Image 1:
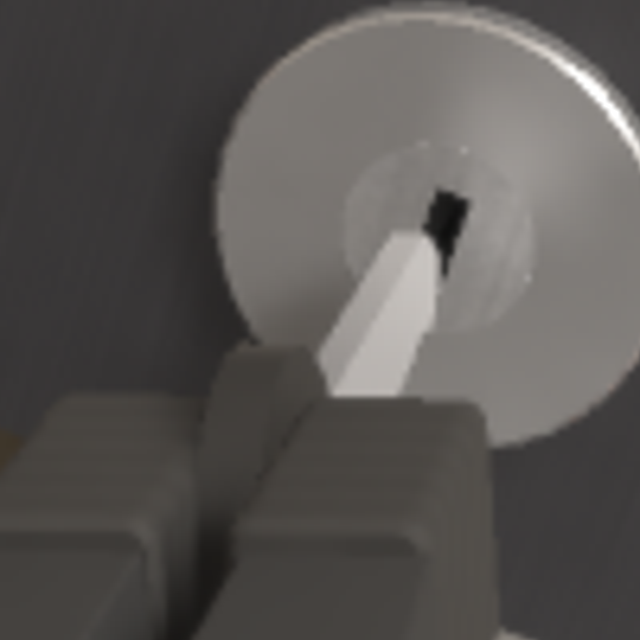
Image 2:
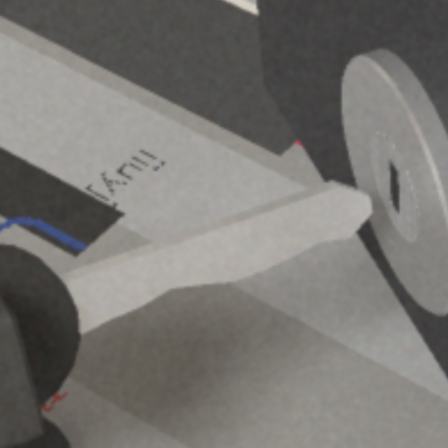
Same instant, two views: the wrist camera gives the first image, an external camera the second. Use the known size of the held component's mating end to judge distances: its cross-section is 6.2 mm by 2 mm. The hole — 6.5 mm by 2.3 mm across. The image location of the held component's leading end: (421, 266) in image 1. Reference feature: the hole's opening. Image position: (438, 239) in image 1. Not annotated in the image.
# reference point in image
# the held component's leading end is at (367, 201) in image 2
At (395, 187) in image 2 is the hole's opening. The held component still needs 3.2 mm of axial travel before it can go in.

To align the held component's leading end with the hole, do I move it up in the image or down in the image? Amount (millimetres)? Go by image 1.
Up, 0.6 mm
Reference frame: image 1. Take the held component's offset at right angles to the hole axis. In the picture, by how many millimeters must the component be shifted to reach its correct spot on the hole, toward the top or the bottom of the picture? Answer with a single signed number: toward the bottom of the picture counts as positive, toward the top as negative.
-0.6 mm
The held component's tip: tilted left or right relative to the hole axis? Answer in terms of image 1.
Left
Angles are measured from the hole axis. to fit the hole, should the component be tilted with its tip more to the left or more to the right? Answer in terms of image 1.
right
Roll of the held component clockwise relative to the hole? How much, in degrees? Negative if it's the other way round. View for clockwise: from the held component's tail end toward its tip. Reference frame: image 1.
-22.0
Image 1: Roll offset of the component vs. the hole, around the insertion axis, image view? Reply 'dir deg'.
ccw 22.0
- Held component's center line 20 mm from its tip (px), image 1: (356, 380)
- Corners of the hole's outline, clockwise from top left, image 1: (437, 186), (472, 201), (439, 292), (405, 278)
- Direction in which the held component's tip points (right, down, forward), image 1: [0.03, -0.40, 0.92]
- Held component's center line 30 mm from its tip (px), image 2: (95, 297)
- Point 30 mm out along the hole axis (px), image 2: (121, 280)
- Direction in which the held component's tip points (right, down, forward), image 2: [0.86, -0.31, 0.40]
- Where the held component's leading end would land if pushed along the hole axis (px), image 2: (394, 191)
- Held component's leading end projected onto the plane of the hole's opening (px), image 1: (433, 249)
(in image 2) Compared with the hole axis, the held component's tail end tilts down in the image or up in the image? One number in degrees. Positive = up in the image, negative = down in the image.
-0.6
